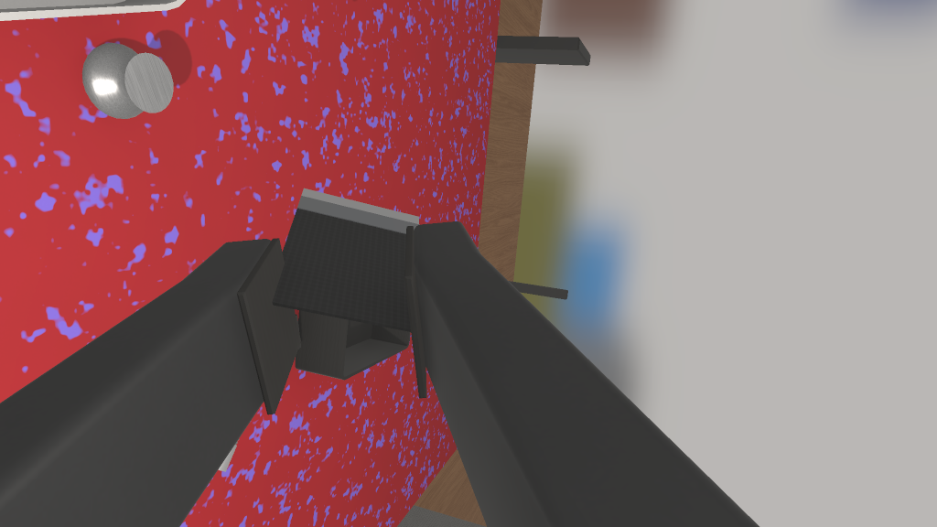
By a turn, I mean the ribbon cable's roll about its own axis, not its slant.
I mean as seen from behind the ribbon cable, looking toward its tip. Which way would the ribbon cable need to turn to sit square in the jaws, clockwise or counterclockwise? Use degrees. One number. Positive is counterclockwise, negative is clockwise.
+22
